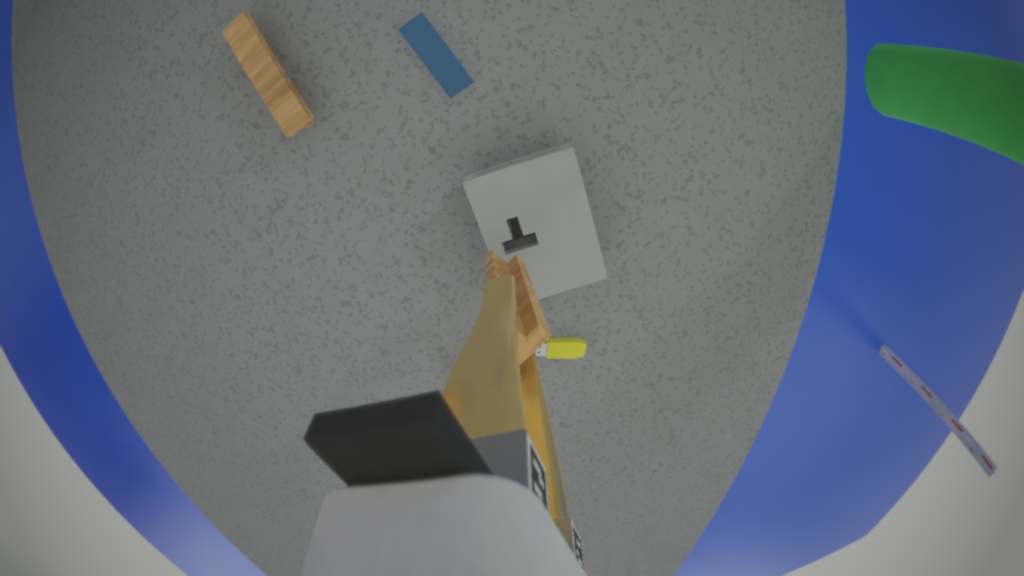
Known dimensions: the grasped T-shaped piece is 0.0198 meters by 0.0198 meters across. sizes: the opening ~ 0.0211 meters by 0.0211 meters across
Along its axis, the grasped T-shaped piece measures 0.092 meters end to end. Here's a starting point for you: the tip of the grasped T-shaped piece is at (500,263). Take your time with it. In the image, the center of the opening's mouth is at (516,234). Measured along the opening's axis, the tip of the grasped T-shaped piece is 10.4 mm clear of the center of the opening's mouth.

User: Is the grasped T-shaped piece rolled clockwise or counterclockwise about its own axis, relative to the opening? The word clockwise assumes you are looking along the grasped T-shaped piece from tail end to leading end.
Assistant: Counterclockwise
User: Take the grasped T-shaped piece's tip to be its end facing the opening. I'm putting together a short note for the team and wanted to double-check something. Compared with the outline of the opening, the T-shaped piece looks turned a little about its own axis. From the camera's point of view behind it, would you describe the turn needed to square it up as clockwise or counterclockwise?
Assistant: Clockwise
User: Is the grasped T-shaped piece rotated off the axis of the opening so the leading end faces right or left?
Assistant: Left
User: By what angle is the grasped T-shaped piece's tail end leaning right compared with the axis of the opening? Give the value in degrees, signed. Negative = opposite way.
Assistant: 4
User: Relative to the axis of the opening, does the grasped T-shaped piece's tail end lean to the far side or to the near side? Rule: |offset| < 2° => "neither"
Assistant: Near side
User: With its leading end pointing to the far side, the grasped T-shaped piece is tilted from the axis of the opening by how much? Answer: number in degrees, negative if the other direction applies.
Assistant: 6
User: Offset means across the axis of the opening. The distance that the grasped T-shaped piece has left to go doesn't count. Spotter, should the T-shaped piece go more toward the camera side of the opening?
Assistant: Yes
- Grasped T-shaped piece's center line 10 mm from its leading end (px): (501,268)
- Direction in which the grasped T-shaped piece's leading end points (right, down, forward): [-0.08, -0.36, 0.93]
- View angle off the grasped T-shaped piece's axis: 18°
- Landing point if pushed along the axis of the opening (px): (500,256)
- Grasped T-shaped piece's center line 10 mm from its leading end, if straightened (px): (500,270)
